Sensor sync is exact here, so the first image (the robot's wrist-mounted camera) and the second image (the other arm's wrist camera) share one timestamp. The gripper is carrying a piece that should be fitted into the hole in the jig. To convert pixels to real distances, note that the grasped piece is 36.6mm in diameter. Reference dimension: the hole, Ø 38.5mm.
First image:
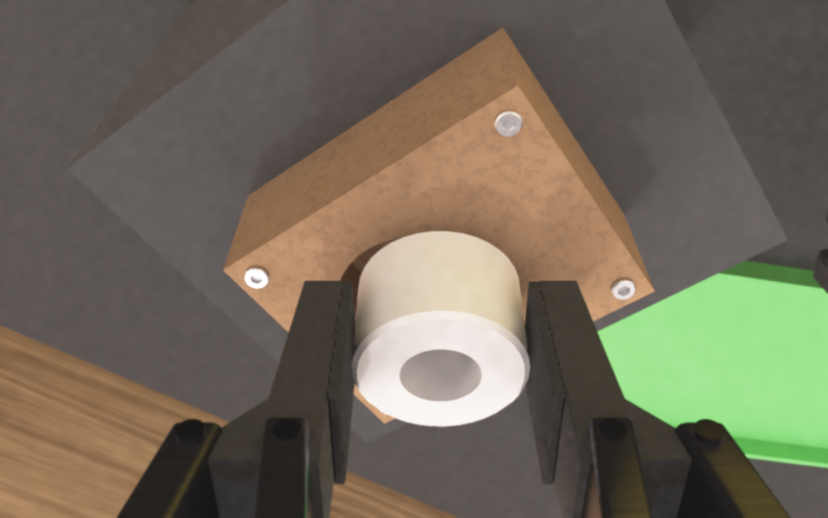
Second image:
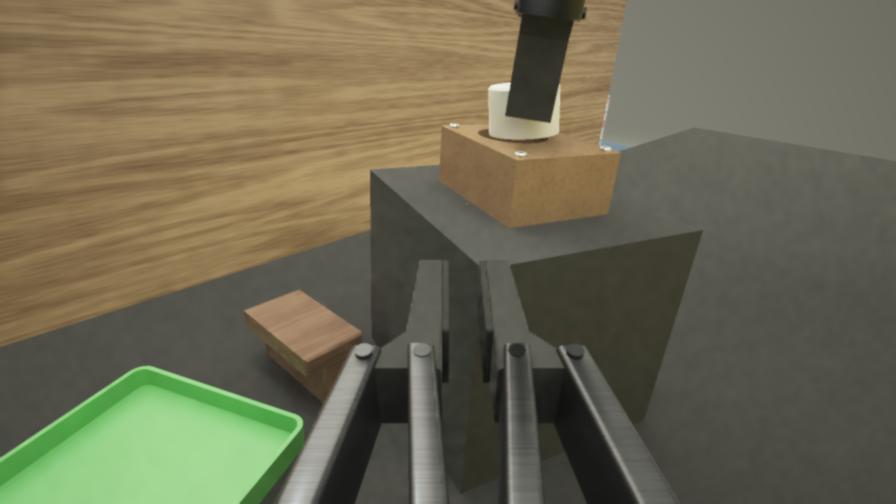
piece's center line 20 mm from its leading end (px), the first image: [440, 360]
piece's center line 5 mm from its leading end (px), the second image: [523, 123]
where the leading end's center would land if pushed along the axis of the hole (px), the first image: [438, 284]
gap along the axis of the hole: 2.8 mm
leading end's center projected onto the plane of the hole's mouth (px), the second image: [522, 137]
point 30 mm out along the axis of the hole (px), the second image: [519, 77]
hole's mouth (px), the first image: [417, 303]
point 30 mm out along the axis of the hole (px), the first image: [417, 396]
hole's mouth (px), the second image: [512, 135]

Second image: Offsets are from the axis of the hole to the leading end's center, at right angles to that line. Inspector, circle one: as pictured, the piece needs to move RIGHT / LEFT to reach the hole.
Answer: Left

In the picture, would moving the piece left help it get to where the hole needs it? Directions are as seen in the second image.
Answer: Yes

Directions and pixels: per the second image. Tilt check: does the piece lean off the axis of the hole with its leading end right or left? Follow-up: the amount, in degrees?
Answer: right, 7°

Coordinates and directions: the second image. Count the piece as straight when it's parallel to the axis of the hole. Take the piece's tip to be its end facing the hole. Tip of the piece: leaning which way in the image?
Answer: Right
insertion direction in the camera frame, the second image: [-0.06, 0.91, 0.42]
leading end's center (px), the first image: [439, 292]
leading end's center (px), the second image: [523, 132]
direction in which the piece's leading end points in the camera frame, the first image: [0.01, -0.68, 0.74]

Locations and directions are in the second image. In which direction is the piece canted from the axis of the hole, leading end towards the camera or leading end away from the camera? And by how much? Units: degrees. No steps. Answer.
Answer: 0°

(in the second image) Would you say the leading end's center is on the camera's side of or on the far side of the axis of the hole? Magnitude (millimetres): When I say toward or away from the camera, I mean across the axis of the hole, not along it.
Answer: camera's side, 4.8 mm
